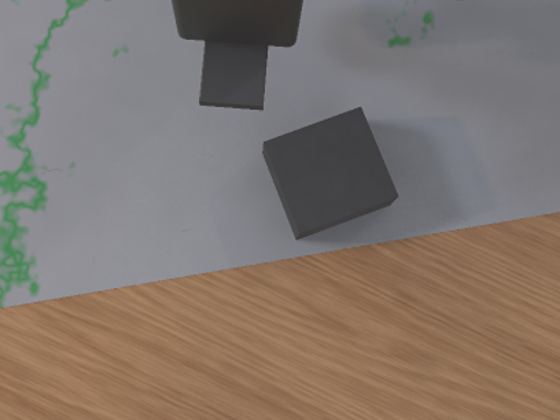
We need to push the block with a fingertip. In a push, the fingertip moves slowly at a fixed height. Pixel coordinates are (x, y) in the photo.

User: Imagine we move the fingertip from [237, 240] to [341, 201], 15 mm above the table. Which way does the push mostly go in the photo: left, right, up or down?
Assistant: right

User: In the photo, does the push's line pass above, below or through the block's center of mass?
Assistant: Below it

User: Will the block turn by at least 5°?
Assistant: Yes.
